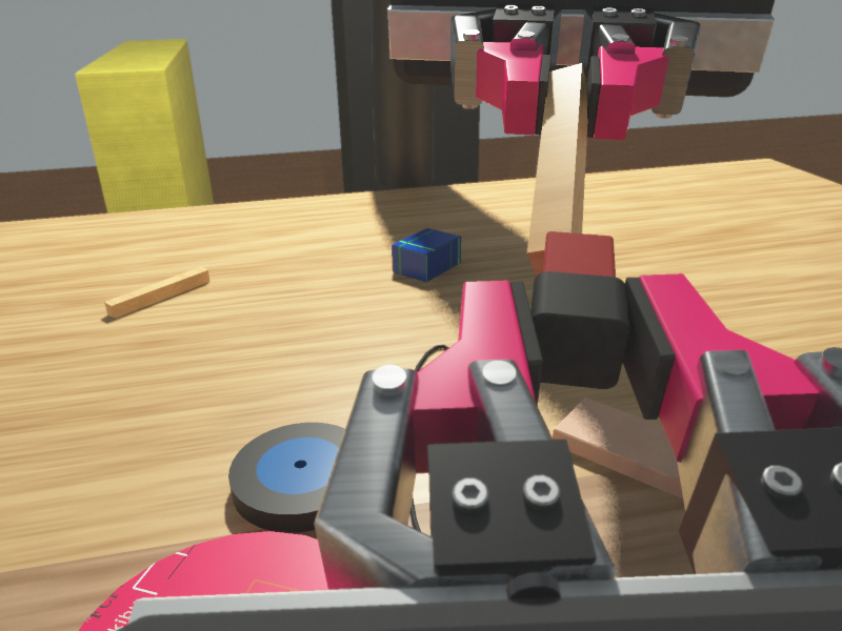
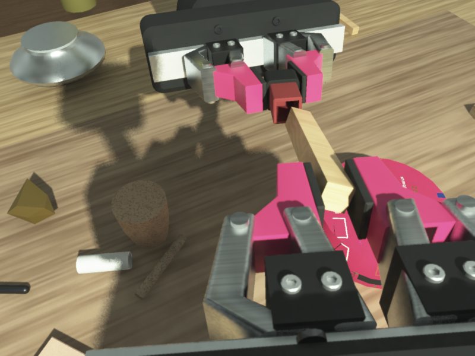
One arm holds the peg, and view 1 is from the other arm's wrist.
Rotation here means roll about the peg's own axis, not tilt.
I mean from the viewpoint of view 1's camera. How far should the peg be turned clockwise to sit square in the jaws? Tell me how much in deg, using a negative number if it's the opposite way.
+19.3

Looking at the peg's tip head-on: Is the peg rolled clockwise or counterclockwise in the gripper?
counterclockwise
